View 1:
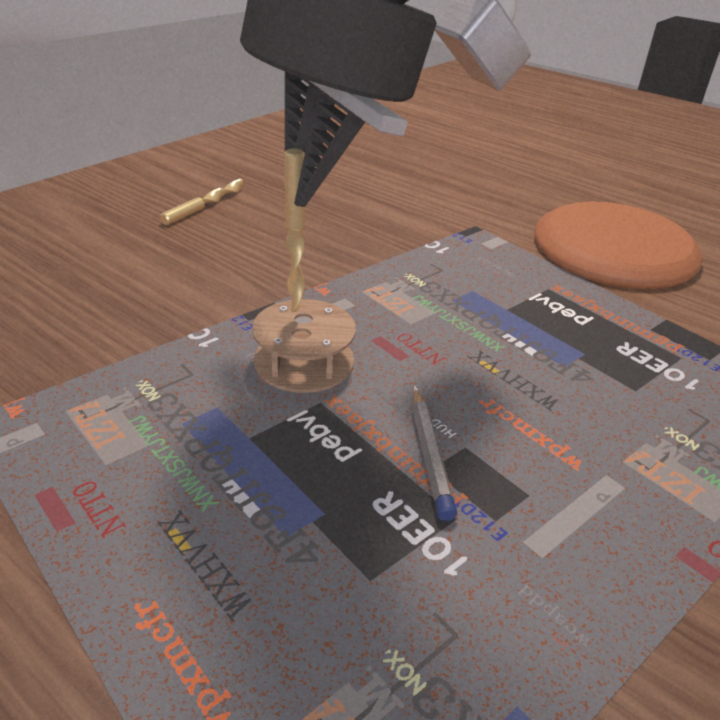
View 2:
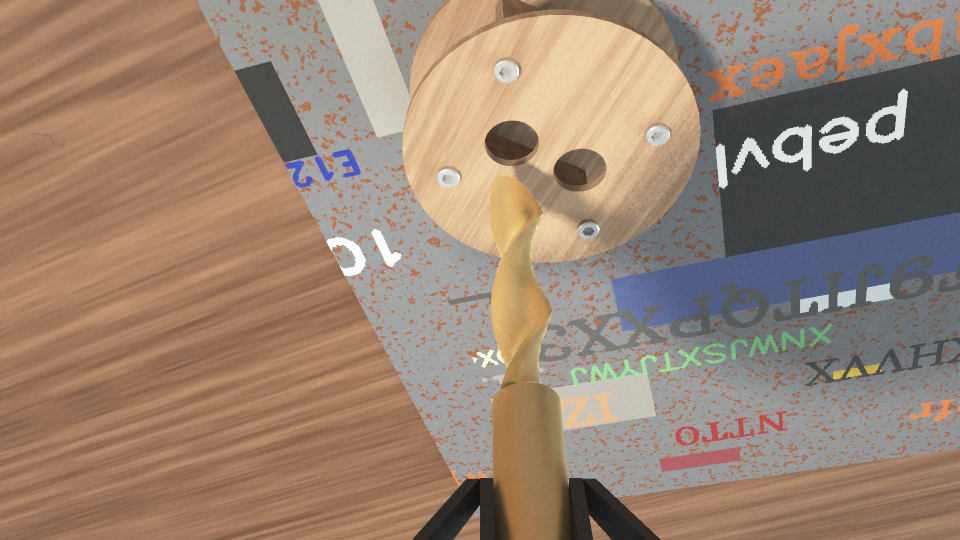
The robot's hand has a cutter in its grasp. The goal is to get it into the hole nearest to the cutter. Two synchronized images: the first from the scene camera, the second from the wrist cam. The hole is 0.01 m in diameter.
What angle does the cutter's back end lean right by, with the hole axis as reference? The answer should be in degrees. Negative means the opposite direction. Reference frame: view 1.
0
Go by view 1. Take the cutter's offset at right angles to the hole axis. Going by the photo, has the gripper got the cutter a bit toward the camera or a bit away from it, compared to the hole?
A bit toward the camera, 2.1 mm.
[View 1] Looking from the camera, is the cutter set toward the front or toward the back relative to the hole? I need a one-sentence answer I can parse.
It is set toward the front.
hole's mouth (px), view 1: (303, 318)
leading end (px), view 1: (295, 307)
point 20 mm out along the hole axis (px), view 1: (303, 286)
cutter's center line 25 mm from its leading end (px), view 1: (295, 266)
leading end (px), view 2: (515, 191)
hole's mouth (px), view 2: (511, 143)
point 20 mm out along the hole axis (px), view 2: (515, 213)
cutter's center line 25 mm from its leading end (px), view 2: (520, 289)
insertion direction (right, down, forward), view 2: [0.00, -0.68, 0.73]
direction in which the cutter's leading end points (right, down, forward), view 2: [0.00, -0.68, 0.73]
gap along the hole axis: 0.0082 m
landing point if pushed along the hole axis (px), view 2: (513, 164)
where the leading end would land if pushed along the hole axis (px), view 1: (295, 320)
